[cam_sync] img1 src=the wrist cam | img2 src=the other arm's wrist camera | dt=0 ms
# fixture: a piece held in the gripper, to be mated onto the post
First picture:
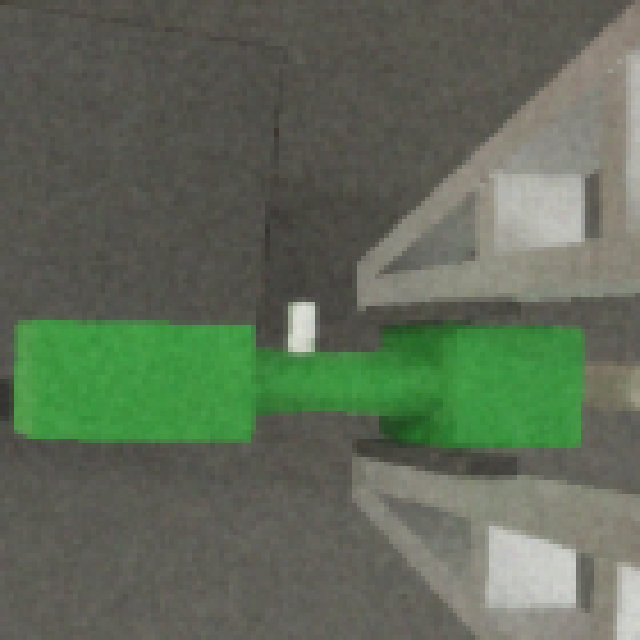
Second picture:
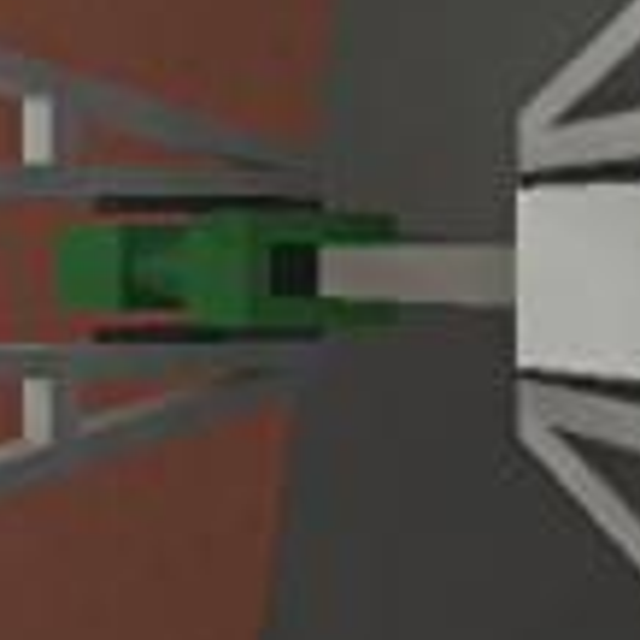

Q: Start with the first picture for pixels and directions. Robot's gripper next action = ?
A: It's lined up and straight, so push it straight on.
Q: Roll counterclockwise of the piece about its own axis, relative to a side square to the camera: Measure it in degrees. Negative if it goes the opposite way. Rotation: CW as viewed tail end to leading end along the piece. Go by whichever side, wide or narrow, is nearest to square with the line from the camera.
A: -1.0
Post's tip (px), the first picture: (603, 386)
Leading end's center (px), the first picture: (535, 385)
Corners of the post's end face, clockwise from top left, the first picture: (581, 374), (628, 375), (628, 399), (580, 396)
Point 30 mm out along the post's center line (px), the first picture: (286, 381)
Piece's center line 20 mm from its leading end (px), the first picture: (322, 382)
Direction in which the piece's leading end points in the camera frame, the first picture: [0.97, 0.02, 0.24]
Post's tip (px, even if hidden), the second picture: (363, 270)
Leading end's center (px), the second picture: (322, 269)
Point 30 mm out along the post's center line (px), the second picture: (204, 267)
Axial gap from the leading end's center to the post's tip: 6.8 mm
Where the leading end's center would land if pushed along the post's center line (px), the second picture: (363, 270)
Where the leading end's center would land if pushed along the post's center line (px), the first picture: (603, 386)
